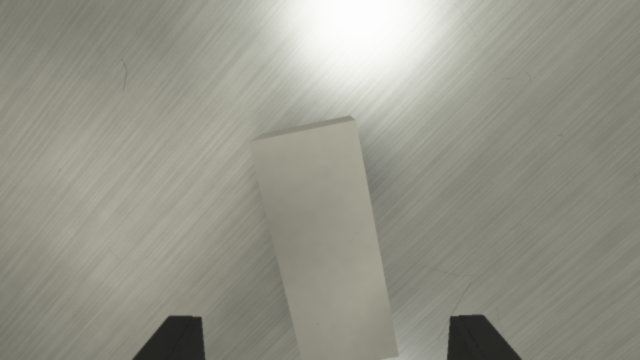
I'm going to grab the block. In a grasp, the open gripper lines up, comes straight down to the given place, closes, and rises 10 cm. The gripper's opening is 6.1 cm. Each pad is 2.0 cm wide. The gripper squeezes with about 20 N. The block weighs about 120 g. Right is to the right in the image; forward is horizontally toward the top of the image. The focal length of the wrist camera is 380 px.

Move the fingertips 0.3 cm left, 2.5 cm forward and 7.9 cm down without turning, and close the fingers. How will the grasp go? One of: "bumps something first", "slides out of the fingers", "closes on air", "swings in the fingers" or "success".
success

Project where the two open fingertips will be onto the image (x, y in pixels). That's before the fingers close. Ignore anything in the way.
[248, 185] and [387, 184]
